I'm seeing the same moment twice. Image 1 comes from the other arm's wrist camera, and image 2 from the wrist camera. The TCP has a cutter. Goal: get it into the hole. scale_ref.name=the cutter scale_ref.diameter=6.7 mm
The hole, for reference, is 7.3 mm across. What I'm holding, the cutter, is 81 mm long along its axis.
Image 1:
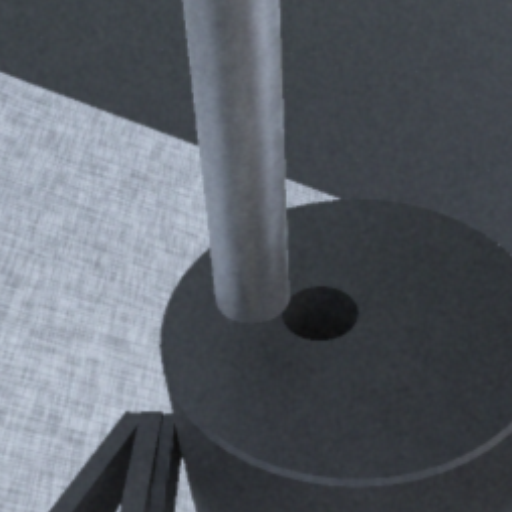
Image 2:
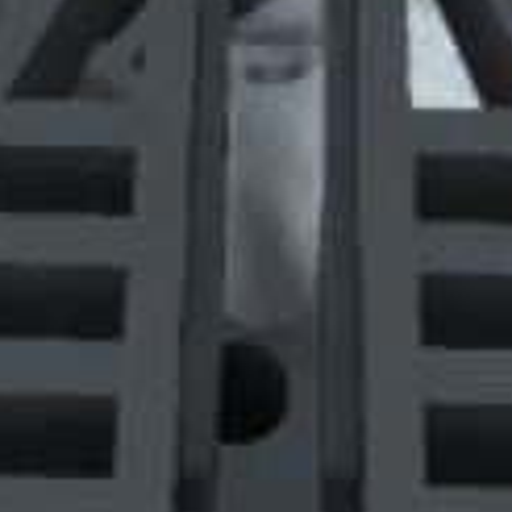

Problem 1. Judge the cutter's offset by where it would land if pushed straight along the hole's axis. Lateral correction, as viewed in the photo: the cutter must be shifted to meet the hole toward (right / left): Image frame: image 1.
Right

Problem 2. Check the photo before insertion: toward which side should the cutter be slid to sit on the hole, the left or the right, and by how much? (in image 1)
The right, 6.2 mm

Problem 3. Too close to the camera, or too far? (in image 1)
Too close.

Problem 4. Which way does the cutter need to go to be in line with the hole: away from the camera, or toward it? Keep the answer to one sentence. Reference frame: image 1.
It needs to go away from the camera.
